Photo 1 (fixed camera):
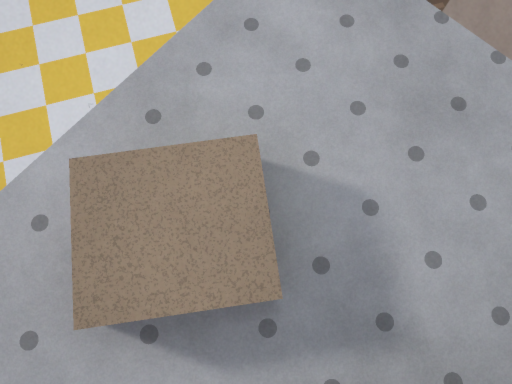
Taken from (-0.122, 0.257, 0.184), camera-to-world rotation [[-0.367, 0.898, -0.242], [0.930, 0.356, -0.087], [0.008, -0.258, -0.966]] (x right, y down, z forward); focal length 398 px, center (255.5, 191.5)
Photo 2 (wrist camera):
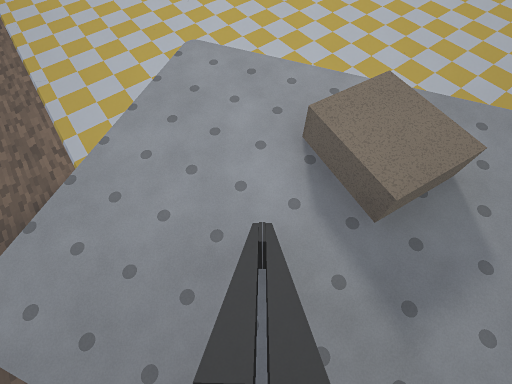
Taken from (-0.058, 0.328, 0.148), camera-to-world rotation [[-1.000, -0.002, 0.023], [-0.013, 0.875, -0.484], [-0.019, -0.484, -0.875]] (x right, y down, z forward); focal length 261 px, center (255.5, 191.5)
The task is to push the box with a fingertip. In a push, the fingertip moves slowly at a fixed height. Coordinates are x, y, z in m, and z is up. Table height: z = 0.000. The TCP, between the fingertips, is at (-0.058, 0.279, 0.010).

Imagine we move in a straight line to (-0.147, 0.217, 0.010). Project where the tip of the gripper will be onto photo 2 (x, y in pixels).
(396, 146)

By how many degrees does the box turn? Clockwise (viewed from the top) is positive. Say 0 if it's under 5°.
-18
